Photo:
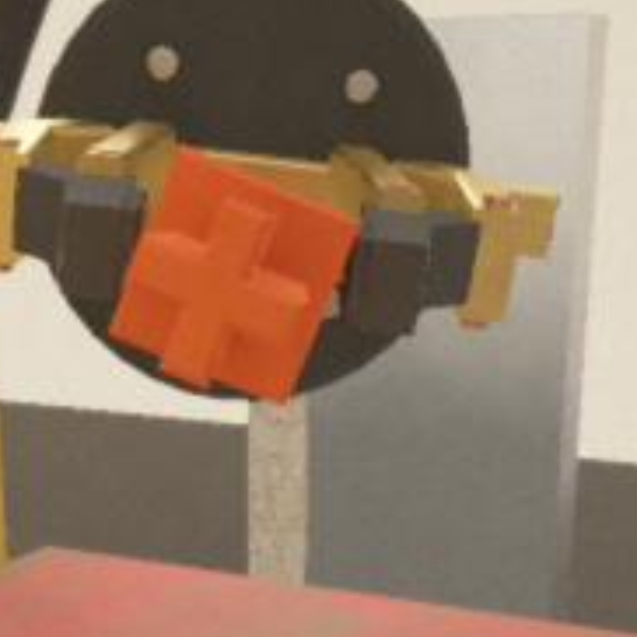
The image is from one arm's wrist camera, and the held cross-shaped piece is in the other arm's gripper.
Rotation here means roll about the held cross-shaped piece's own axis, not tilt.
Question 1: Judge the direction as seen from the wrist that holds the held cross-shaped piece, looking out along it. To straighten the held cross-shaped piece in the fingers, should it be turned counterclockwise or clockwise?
clockwise
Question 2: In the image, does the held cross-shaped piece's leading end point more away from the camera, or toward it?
toward
